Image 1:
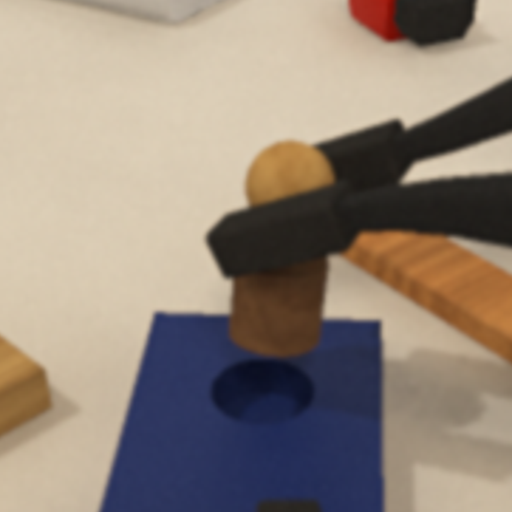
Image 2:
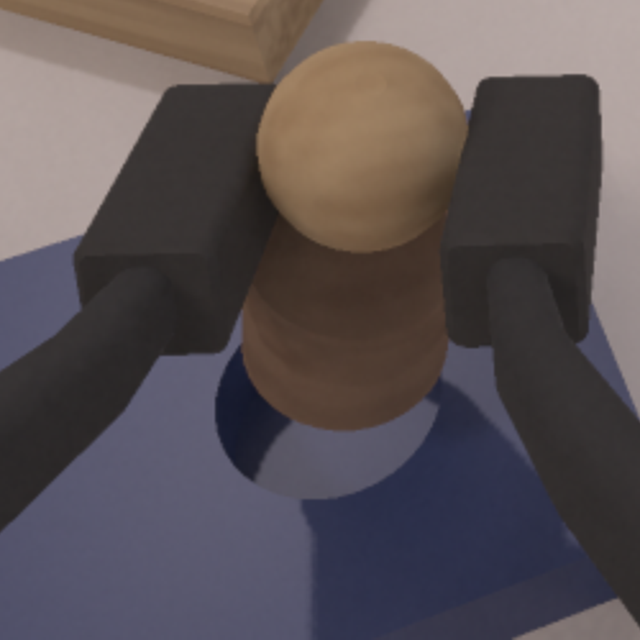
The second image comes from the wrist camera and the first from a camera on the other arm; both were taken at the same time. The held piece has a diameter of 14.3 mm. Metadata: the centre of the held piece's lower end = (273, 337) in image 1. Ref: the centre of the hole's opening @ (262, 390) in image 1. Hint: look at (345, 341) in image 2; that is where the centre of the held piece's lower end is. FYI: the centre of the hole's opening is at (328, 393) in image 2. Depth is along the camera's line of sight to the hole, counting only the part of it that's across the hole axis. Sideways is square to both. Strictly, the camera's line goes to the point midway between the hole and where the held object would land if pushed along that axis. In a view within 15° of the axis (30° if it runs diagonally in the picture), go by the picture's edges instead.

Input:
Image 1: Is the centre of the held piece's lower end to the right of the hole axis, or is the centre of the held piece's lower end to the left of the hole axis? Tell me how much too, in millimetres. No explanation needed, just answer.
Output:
Right, 1.8 mm
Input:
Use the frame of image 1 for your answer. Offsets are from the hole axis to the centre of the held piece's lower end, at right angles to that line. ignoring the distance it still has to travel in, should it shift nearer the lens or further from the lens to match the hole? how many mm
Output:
nearer the lens, 2.2 mm
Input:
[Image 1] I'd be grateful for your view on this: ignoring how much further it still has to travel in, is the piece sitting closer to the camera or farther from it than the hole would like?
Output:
farther
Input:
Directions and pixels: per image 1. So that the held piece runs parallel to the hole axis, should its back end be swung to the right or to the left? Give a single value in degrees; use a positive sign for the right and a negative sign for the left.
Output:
-5
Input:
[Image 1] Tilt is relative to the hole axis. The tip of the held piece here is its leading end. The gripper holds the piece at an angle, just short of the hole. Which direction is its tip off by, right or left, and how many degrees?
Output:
Left, 5 degrees
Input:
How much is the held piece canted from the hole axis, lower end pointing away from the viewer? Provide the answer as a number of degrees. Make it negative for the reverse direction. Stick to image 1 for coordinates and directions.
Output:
-11
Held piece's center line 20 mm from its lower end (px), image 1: (286, 213)
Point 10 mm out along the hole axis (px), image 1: (262, 339)
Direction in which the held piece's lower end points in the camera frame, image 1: [-0.06, 0.85, 0.52]
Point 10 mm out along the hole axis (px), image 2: (305, 324)
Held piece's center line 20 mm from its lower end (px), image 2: (361, 182)
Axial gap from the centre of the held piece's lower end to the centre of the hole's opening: 8.8 mm
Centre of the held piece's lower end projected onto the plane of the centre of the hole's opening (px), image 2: (364, 401)
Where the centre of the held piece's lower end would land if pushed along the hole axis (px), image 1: (273, 381)
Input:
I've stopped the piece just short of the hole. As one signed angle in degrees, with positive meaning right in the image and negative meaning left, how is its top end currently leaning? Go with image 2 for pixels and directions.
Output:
11°
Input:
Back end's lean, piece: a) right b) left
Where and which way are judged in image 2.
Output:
a
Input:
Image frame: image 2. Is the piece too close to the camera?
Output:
Yes.
